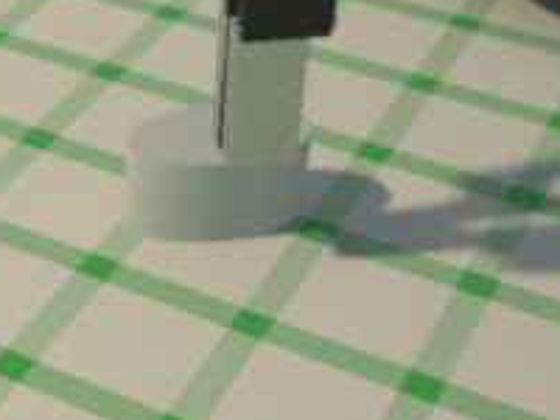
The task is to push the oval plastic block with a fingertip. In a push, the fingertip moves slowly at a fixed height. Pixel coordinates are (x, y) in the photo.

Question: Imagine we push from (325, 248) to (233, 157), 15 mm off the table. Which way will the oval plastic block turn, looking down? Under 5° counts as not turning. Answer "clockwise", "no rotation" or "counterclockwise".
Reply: counterclockwise
